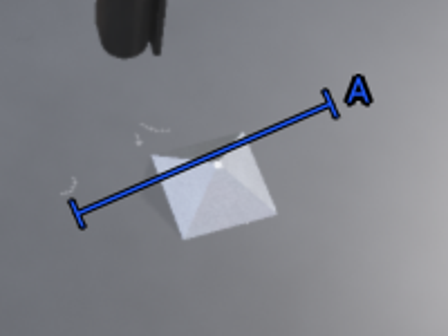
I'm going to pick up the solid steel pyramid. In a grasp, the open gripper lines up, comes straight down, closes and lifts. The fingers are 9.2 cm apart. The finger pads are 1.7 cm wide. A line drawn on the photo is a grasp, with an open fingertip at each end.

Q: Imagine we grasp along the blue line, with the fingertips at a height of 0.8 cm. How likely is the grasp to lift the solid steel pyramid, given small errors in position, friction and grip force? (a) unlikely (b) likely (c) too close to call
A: a
